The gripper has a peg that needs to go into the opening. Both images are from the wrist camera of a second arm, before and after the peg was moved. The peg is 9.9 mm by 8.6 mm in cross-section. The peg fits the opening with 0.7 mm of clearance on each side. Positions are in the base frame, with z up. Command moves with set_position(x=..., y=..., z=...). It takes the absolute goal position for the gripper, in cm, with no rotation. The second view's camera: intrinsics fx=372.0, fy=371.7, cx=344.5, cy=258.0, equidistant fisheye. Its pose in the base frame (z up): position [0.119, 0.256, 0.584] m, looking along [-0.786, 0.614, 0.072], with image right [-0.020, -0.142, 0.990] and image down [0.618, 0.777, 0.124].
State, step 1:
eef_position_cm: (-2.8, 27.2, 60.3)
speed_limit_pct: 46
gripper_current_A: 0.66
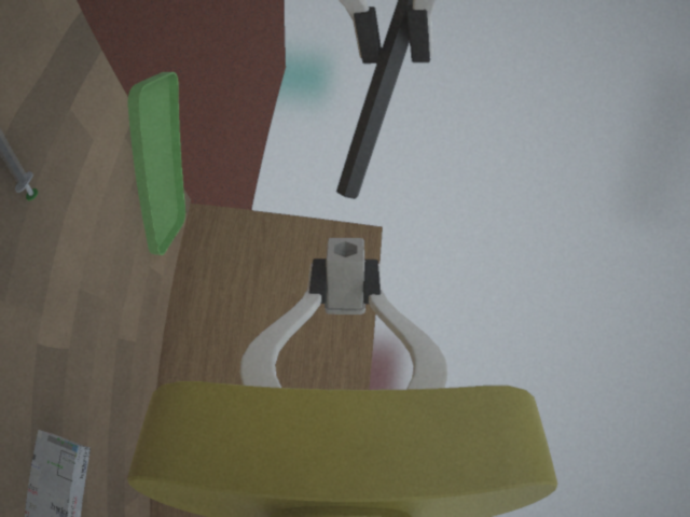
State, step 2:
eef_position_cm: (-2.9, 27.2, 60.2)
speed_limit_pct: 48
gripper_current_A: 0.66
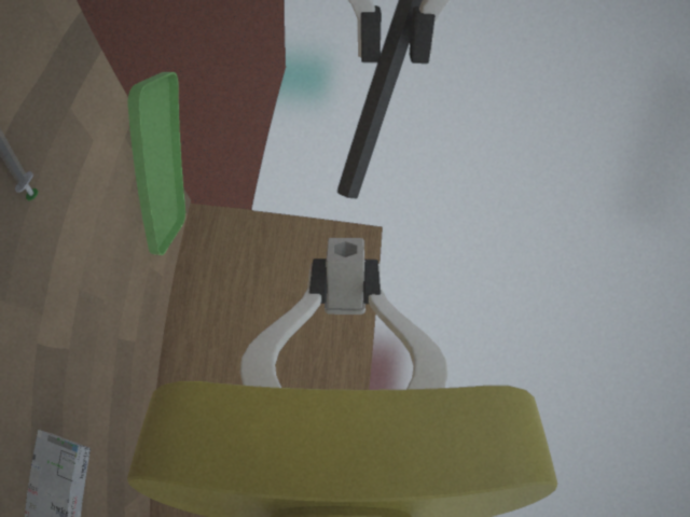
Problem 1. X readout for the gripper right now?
-2.9

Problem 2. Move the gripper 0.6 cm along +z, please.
set_position(x=-2.9, y=27.2, z=60.8)

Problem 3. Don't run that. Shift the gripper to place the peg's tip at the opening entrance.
set_position(x=-2.3, y=29.5, z=60.5)

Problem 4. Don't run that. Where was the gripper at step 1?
(-2.8, 27.2, 60.3)
